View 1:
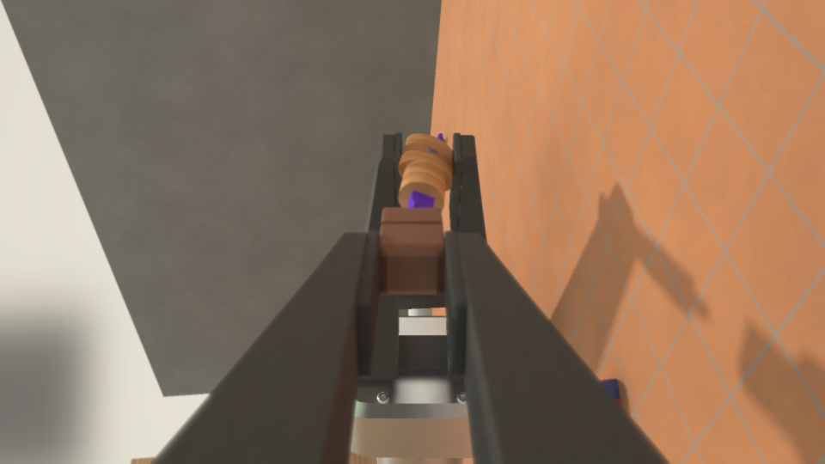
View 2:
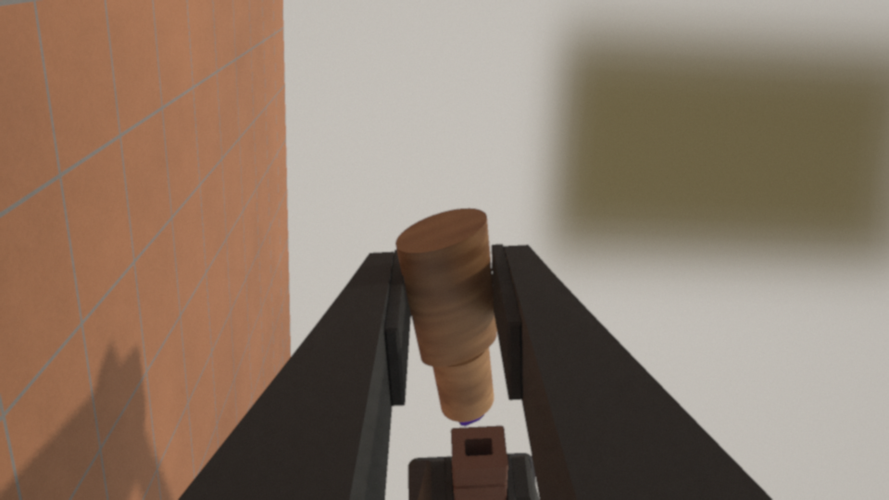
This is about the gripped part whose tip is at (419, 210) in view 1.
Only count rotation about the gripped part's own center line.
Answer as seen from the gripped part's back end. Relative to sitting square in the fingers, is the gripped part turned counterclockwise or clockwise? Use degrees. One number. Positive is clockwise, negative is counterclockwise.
-21
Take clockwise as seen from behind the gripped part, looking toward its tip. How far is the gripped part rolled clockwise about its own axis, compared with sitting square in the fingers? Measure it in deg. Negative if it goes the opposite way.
-21
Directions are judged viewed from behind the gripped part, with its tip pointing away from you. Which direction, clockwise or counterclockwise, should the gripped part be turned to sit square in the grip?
clockwise
